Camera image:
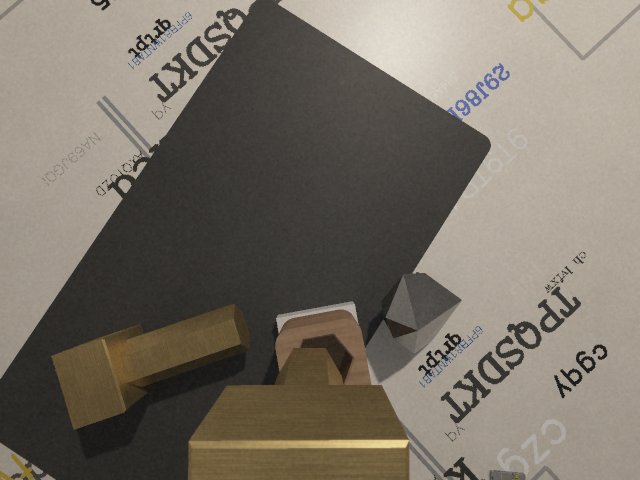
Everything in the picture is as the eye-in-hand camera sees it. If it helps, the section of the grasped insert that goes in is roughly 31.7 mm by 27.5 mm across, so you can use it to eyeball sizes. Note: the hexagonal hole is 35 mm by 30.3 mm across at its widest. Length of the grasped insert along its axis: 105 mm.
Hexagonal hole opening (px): (322, 364)
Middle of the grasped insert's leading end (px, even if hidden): (309, 375)
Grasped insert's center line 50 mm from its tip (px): (306, 424)
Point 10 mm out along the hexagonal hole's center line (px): (323, 370)
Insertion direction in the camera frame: [-0.01, 0.04, 1.00]
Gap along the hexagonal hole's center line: 26.4 mm
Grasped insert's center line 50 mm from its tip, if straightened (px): (306, 424)
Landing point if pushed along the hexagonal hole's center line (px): (310, 359)
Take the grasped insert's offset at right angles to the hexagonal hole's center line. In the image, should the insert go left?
No
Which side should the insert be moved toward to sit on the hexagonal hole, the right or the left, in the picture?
right
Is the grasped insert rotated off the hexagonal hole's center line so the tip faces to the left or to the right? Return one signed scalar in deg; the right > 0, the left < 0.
0
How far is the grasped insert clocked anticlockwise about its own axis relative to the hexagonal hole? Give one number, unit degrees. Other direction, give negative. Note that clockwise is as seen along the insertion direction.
-10
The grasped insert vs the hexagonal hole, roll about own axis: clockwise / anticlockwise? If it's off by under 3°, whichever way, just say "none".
Clockwise
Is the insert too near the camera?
Yes
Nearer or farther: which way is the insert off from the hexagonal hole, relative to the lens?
Nearer
